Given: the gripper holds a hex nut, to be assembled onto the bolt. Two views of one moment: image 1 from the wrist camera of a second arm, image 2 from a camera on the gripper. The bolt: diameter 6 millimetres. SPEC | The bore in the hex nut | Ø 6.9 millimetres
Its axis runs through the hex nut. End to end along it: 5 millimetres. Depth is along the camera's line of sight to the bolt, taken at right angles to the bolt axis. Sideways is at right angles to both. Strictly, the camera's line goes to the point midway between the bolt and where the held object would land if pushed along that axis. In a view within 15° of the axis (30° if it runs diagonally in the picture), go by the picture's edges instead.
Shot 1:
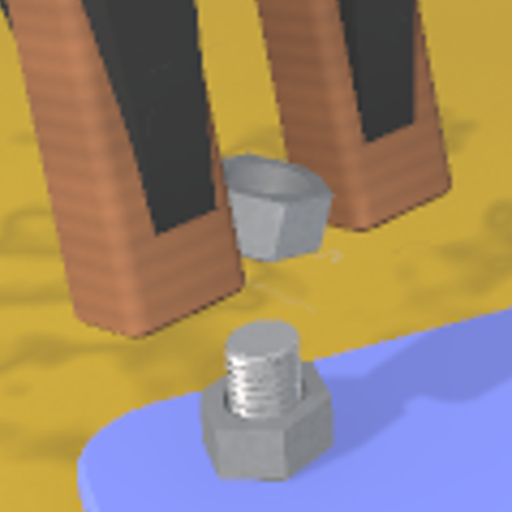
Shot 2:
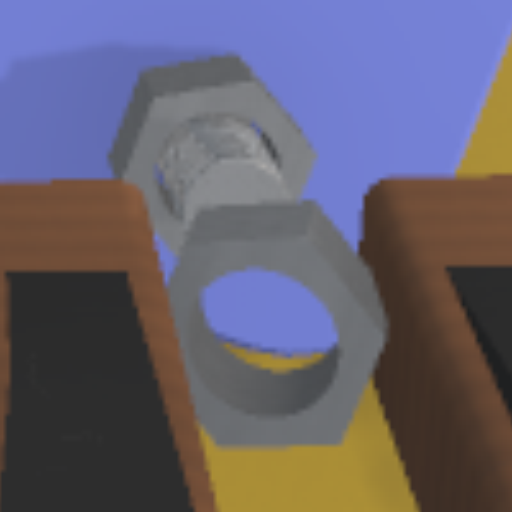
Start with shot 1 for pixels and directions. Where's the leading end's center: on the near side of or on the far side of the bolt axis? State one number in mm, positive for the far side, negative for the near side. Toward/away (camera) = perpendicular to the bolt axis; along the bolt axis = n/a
+0.5

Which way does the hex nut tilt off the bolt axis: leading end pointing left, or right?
left

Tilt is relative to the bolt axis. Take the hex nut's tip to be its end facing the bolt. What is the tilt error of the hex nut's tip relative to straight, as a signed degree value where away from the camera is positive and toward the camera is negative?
-8.3°

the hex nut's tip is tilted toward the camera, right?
yes
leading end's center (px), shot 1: (252, 237)
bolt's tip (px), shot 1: (262, 337)
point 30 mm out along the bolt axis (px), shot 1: (244, 8)
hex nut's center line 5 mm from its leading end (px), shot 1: (266, 179)
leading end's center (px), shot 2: (273, 300)
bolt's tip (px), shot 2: (236, 211)
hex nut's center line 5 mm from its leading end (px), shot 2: (262, 342)
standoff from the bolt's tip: 9.3 mm
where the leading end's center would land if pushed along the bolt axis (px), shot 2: (236, 223)
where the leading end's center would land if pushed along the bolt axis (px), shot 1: (258, 335)

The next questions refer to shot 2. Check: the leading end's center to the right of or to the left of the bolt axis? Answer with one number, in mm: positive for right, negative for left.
-0.3

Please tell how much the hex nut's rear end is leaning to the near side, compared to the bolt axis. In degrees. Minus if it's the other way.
+9.1

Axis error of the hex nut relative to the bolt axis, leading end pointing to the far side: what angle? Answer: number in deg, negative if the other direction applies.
+9.1
